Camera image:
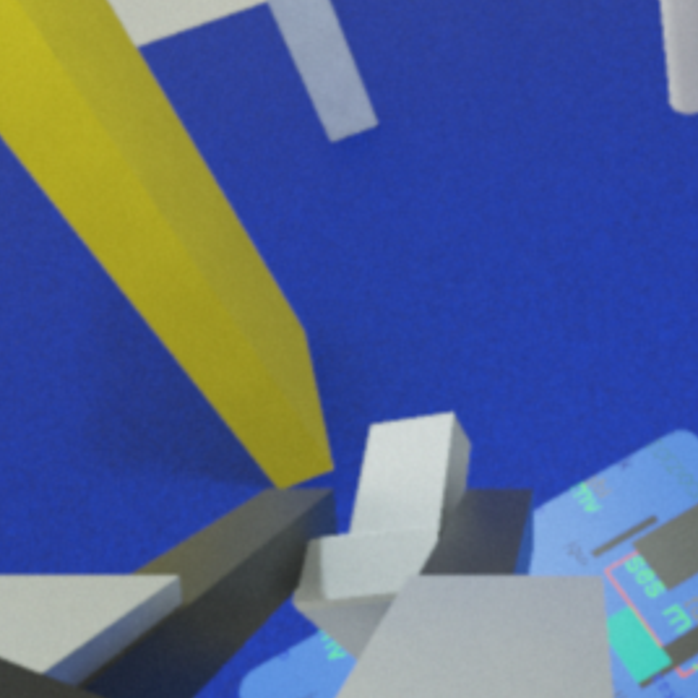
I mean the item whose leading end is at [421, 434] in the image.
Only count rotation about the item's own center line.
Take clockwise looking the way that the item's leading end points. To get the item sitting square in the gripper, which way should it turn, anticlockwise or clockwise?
Clockwise

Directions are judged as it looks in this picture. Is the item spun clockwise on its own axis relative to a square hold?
No
